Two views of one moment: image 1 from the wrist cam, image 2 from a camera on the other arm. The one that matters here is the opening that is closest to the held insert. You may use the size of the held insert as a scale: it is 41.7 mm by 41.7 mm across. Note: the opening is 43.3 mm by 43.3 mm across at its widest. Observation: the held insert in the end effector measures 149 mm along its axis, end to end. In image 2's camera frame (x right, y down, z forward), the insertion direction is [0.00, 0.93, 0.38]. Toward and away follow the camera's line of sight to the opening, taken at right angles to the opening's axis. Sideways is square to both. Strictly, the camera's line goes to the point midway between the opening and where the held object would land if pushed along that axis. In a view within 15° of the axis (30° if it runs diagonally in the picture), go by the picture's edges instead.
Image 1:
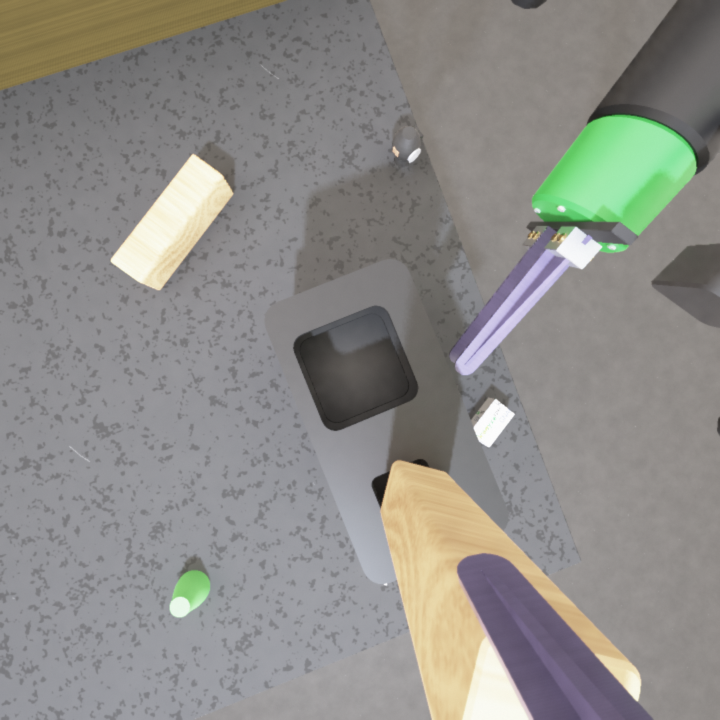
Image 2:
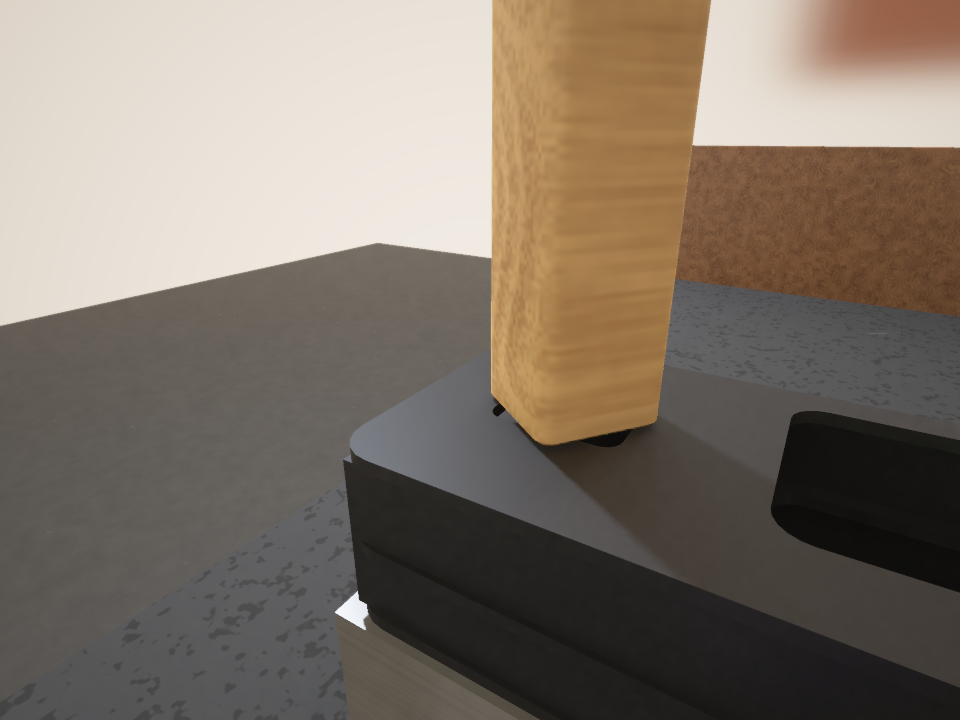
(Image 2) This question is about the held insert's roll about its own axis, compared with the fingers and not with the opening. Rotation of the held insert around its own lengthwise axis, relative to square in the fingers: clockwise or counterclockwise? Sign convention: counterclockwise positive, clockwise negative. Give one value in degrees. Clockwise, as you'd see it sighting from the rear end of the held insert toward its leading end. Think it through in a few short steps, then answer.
Across its leading end, its midline runs from (514, 417) to (620, 397)
Square in the fingers, that would run from (531, 428) to (602, 388)
So it's rolled about 25° clockwise
Answer: -25

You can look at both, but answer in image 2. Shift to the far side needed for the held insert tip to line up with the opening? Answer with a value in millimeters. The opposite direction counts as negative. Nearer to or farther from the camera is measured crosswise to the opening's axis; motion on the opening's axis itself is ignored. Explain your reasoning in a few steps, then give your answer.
Image 2: leading end at (569, 407), opening at (575, 404)
Image 1: leading end at (414, 494), opening at (408, 496)
Let g be the gap along the axis, d the offset away from image 2's camera, and s the offset to the right in image 2
s ≈ -1.7 mm
In image 2 it looks -1.1 mm out along the axis: 0.9 g + 0.44 d = -1.1
In image 1 it looks 4.4 mm across the axis (right is positive): -0.95 d - 0.3 s = 4.4
Solving: g = 0.8 mm, d = -4.1 mm
Answer: 4.1

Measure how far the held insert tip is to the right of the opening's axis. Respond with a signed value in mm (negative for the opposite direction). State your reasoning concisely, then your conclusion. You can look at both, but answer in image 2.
Leading end at (569, 407), opening at (575, 404)
Gap along the axis ≈ 0.8 mm
Pushed straight in, it lands at (569, 409)
Its miss has a component of 5.3 px left
Scale that way ≈ 3.08 px/mm
Offset = 5.3 / 3.08 = 1.7 mm
Answer: -1.7

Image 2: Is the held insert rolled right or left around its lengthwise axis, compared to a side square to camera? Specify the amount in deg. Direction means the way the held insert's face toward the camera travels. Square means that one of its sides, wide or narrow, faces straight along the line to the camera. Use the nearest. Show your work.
Across its leading end, its midline runs from (514, 417) to (620, 397)
Square to the camera, that would run from (509, 402) to (631, 411)
So it's rolled about 31° right
Answer: Right, 31°

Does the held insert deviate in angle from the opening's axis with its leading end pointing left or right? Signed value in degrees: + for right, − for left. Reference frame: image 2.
0

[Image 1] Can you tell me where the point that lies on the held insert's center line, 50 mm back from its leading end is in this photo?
(434, 530)

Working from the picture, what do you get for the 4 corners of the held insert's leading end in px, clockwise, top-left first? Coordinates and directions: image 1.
(394, 460), (448, 474), (434, 528), (380, 515)

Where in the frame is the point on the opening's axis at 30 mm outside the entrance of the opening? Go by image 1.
(418, 515)

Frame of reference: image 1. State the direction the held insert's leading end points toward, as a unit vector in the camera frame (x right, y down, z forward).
[-0.03, 0.03, 1.00]

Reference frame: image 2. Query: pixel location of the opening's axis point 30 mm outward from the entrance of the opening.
(580, 317)

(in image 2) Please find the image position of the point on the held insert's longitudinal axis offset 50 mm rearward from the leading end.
(579, 253)

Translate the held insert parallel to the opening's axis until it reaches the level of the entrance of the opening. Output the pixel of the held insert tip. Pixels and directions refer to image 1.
(414, 494)
